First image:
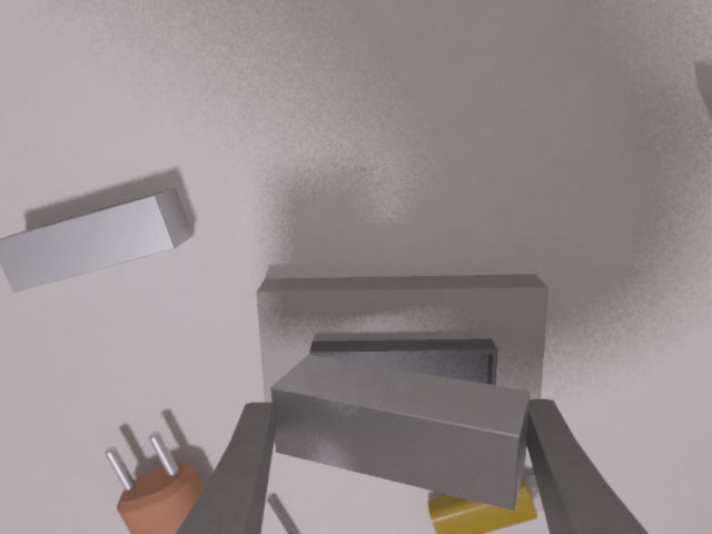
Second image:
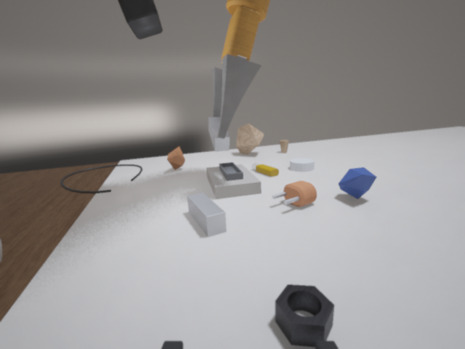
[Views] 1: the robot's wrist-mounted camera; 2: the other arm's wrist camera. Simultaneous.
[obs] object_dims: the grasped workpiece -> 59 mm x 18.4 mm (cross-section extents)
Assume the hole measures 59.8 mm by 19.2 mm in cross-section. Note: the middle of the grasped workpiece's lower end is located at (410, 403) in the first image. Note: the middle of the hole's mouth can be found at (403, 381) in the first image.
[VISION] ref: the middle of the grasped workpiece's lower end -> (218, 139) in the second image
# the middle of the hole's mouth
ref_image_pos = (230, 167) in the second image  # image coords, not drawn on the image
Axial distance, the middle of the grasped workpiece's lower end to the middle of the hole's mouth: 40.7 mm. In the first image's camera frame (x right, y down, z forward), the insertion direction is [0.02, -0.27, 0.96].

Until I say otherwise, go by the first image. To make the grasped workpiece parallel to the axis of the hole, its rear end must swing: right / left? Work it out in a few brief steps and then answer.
Leading end at (410, 403)
20 mm back along its center line: (384, 445)
If it were straight, that would be at (416, 447)
The difference has a component of 32.4 px left
At about 4.4 px/mm, that's 32.4 / 4.4 = 7.4 mm
Its rear end leans asin(7.4 / 20) = 22° that way, so its leading end points right
Answer: right
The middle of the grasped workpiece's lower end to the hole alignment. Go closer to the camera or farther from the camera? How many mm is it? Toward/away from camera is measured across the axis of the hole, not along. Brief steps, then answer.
The first image: leading end at (410, 403), hole at (403, 381)
The second image: leading end at (218, 139), hole at (230, 167)
Let g be the gap along the axis, d the offset away from the first image's camera, and s the offset to the right in the first image
s ≈ 1.3 mm
In the first image it looks 5.8 mm out along the axis: 0.46 g + 0.89 d - 0.01 s = 5.8
In the second image it looks 38.6 mm out along the axis: 0.97 g + 0.08 d + 0.24 s = 38.6
Solving: g = 40.7 mm, d = -14.5 mm
Answer: farther, 14.5 mm
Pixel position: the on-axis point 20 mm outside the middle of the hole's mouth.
(407, 411)
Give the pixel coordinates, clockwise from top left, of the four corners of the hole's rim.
(314, 356), (493, 354), (490, 405), (316, 407)
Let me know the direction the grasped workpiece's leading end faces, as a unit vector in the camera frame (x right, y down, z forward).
[0.39, -0.26, 0.88]
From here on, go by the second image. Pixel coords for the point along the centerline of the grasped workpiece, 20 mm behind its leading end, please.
(218, 126)
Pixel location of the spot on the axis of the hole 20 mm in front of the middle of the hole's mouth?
(229, 153)
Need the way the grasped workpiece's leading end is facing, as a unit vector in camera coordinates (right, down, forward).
[-0.04, 0.79, 0.61]
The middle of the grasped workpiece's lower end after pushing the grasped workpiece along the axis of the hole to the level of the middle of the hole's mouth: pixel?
(220, 168)
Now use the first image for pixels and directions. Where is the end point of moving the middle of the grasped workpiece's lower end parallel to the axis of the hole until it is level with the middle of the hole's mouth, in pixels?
(401, 341)
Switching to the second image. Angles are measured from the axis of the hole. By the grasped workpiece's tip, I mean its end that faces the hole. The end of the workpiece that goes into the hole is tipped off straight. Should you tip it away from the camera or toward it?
toward
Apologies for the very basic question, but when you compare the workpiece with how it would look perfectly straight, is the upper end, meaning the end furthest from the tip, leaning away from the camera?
No
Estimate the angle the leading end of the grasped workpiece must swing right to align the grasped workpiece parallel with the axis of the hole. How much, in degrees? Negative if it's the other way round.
4
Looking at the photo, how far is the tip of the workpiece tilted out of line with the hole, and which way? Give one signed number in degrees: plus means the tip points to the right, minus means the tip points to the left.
-4°
